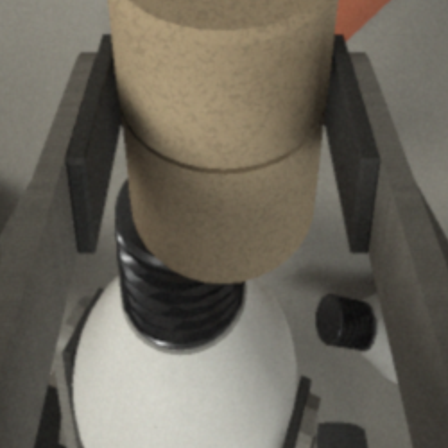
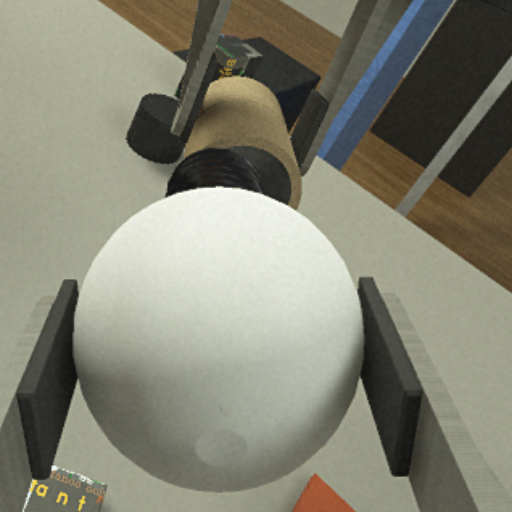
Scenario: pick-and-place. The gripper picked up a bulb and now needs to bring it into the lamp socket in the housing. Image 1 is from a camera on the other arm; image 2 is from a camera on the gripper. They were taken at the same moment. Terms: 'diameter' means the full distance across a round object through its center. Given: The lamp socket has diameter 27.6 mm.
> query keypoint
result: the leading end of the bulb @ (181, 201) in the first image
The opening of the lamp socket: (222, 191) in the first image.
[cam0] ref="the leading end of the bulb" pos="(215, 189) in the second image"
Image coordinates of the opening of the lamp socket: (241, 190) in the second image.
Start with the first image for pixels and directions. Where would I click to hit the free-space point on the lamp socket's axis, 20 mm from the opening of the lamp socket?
(222, 255)
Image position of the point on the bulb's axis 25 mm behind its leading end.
(183, 283)
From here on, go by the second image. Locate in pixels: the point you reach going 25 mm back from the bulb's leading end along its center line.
(216, 237)
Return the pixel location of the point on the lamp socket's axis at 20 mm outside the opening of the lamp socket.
(245, 230)
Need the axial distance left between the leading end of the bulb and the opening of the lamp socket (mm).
3.6
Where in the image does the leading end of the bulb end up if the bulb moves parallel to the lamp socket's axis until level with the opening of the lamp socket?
(215, 183)
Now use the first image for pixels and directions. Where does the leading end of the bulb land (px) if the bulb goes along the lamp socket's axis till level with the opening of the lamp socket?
(181, 189)
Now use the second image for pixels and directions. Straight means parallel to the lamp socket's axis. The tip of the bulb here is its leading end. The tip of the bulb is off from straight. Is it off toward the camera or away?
away
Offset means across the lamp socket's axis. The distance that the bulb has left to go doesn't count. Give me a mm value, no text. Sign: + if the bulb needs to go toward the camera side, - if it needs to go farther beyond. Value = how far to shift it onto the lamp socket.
-2.8
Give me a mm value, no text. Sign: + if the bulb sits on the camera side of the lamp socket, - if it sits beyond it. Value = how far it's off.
2.8
